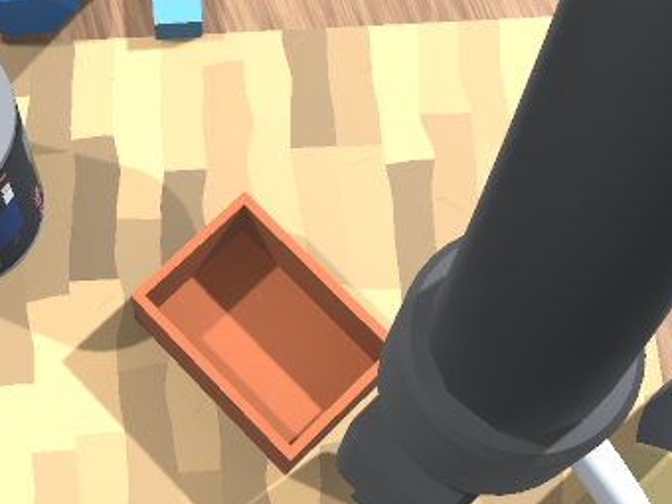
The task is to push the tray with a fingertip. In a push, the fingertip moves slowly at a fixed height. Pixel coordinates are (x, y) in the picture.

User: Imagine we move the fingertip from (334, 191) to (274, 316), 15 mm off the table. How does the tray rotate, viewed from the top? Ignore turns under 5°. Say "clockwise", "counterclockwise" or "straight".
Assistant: straight
